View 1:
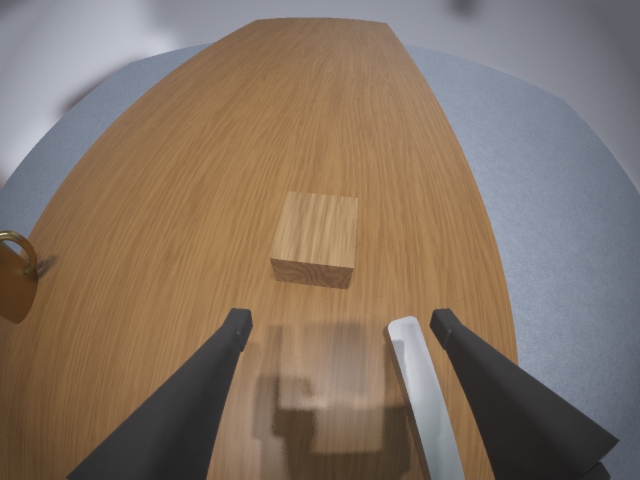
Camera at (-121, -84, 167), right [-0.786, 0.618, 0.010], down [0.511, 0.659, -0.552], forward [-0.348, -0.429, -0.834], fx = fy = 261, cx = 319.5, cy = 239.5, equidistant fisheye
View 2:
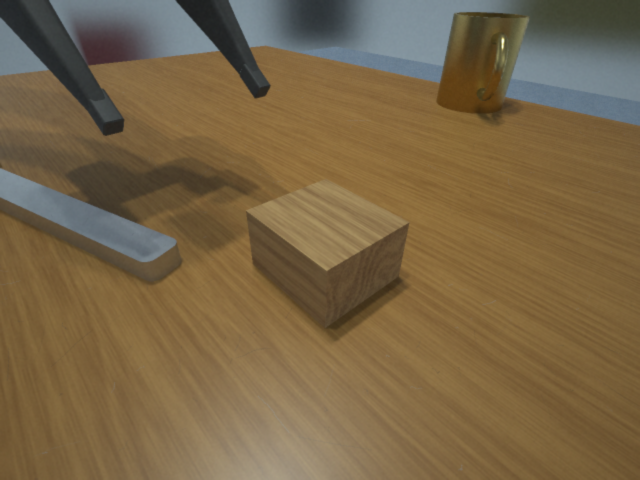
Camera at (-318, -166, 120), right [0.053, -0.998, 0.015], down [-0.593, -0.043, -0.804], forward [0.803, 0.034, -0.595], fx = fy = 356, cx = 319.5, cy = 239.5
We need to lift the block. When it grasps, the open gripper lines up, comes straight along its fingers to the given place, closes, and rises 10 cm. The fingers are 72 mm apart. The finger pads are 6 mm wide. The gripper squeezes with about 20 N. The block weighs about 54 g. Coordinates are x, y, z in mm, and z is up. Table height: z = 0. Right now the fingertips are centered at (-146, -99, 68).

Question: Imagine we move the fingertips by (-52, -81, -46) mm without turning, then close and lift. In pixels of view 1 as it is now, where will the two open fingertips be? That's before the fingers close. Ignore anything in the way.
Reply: (270, 207) and (368, 209)

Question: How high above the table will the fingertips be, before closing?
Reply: 22 mm

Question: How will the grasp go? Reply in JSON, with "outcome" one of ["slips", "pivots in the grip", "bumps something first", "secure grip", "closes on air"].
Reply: {"outcome": "secure grip"}
